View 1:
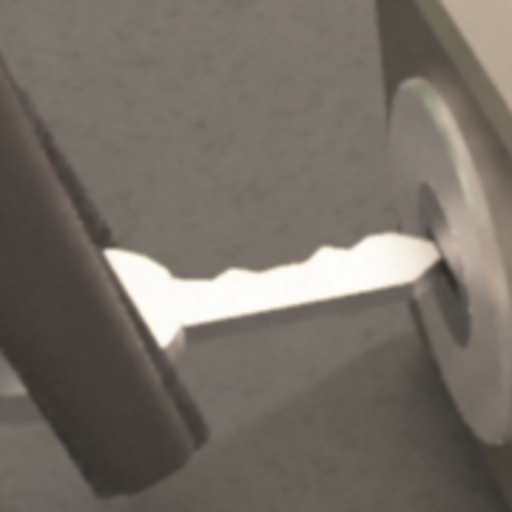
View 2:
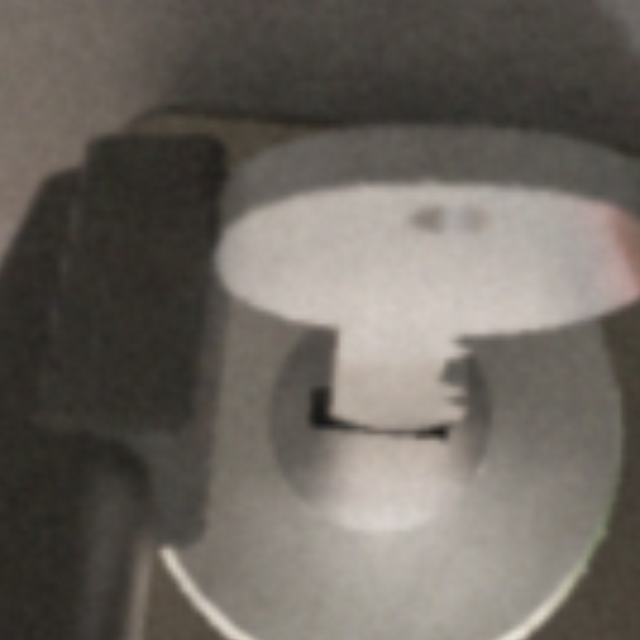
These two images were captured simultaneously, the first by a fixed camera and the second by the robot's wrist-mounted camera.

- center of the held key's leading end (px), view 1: (437,259)
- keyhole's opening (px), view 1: (444,264)
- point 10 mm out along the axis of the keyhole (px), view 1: (329,293)
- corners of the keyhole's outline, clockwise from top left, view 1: (426,223), (459,281), (462,307), (429,248)
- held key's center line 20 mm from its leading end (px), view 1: (203,304)
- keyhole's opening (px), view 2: (380,413)
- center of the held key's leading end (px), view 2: (395,414)
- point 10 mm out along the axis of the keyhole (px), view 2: (379,365)
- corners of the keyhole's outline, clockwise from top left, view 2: (312,386), (452,399), (449,441), (307,428)
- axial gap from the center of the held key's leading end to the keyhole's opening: 0.0002 m
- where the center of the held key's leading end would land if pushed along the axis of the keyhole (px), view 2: (395,415)
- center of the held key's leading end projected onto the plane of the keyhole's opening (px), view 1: (440,258)
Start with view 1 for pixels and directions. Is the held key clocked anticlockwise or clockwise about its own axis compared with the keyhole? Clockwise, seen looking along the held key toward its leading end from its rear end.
anticlockwise
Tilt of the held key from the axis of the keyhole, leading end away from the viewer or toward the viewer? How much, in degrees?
toward, 3°
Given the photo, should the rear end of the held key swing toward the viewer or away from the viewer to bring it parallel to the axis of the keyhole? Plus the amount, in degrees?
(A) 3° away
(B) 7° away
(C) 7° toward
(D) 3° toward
D
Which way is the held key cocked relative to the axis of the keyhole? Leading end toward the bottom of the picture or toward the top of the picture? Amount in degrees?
down, 3°
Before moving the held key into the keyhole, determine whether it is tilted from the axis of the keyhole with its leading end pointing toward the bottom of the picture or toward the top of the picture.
down
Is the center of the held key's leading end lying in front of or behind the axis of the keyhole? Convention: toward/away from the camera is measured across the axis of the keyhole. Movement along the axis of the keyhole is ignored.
behind
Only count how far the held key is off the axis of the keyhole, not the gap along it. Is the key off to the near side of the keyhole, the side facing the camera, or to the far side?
far
